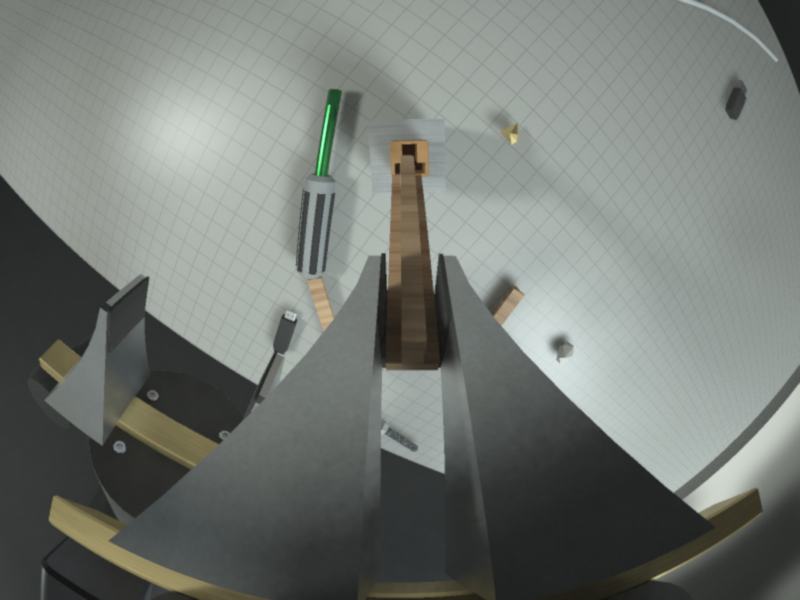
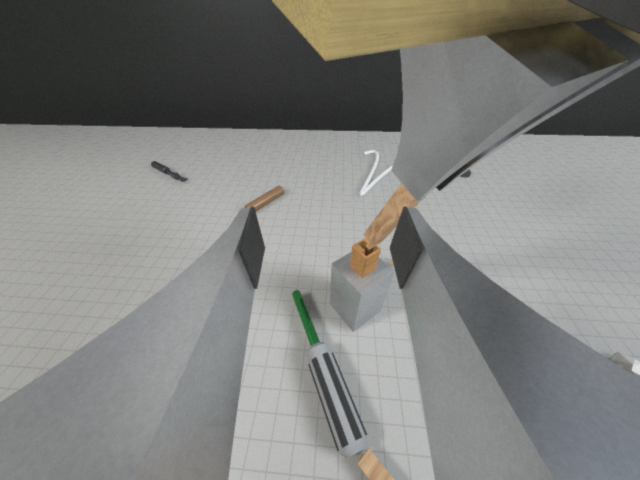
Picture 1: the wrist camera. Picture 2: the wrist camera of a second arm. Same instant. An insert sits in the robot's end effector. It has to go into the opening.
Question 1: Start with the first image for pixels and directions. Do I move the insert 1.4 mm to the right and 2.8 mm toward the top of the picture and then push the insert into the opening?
No. Tilt the insert's rear end 21 deg toward the top of the picture, pivoting on its leading end. Twist it 2 deg anticlockwise, as seen from its rear end. Then make that move, and push it straight in.
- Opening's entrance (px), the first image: (409, 159)
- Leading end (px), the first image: (406, 168)
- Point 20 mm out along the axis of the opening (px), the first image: (412, 162)
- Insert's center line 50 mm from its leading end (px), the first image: (410, 265)
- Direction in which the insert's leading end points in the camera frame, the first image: [0.00, -0.75, 0.66]
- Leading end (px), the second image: (370, 239)
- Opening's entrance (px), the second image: (366, 247)
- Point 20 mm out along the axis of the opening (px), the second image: (370, 225)
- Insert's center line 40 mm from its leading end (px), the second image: (399, 204)
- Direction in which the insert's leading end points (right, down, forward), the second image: [-0.18, 0.43, 0.88]
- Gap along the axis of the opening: 10.2 mm
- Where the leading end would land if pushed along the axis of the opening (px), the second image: (367, 250)
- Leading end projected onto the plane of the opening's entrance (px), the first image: (406, 166)

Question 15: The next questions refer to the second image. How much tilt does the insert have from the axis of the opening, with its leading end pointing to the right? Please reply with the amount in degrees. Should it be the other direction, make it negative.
-15

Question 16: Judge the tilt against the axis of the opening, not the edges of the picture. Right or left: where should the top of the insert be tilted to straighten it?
left

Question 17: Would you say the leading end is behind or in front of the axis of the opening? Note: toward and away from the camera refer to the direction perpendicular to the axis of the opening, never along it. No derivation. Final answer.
In front

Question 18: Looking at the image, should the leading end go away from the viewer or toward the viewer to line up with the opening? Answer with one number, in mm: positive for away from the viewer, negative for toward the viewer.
2.9

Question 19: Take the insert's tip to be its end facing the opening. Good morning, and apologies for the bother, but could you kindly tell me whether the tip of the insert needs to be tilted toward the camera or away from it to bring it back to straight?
Toward

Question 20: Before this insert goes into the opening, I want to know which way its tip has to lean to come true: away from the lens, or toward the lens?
Toward the lens
